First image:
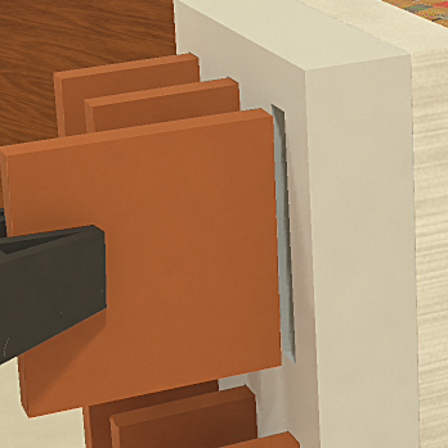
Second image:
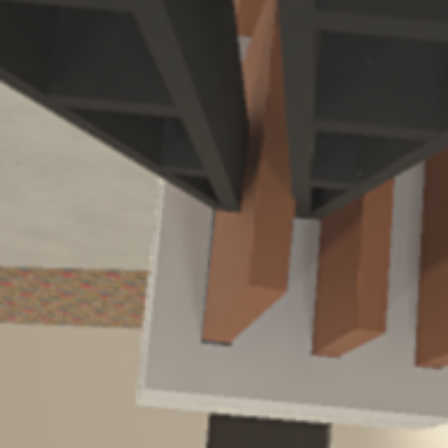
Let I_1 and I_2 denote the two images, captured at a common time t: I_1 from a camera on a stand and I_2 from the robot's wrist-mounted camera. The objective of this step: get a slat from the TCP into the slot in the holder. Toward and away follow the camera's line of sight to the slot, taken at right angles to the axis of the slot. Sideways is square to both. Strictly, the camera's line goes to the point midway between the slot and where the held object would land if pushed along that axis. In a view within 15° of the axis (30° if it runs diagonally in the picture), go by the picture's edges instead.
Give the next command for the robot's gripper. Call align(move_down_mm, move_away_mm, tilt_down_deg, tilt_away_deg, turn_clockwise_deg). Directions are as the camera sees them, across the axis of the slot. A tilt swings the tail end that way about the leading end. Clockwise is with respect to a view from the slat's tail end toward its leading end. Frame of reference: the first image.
align(0.0, 0.0, 1, -1, -1)
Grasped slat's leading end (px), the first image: (272, 238)
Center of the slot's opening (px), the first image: (283, 236)
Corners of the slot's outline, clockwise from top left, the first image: (271, 103), (284, 111), (296, 365), (283, 352)
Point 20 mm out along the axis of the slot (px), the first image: (192, 253)
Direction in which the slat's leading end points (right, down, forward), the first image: [0.93, -0.14, 0.34]
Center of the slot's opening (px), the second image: (227, 223)
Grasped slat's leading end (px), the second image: (228, 220)
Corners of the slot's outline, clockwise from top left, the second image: (222, 105), (252, 111), (232, 346), (200, 343)
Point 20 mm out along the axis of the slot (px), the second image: (241, 194)
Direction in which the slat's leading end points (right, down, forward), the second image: [-0.26, 0.13, 0.96]
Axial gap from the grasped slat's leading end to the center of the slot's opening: 3 mm
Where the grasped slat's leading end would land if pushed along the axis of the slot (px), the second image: (227, 223)
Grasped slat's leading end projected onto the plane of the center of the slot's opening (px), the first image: (283, 236)
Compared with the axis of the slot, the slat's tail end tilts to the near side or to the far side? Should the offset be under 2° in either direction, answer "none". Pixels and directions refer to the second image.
none
